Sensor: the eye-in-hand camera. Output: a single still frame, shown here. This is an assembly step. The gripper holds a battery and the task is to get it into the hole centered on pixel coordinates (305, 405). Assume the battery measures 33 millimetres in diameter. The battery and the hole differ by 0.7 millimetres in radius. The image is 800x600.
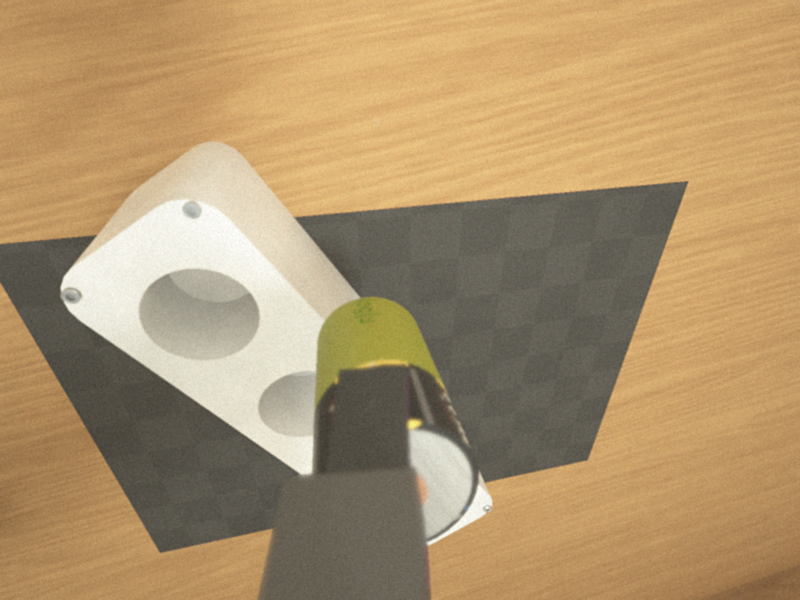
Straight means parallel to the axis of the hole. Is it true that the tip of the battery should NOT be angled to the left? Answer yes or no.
no
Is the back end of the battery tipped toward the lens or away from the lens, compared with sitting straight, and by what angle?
Toward the lens, 11°
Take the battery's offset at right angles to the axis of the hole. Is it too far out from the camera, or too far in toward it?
Too far in toward the camera, 34 mm.
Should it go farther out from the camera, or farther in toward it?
Farther out from the camera, 34 mm.
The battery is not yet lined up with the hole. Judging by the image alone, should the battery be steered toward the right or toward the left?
Toward the left
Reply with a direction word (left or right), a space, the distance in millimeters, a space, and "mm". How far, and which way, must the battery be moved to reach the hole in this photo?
left 24 mm
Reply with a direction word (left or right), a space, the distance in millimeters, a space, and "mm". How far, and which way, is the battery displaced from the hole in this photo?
right 24 mm
